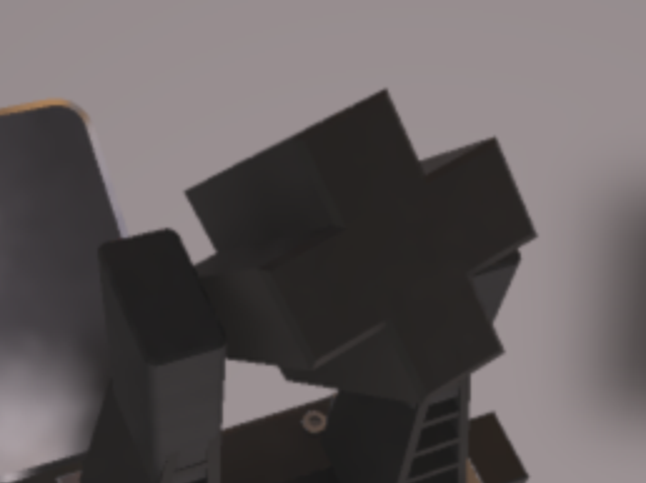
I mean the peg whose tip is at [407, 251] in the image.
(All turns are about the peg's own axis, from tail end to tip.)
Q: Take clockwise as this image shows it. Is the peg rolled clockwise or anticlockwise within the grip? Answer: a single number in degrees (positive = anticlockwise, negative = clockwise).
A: +13.3
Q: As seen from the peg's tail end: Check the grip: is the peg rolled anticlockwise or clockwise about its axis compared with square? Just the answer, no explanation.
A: Clockwise
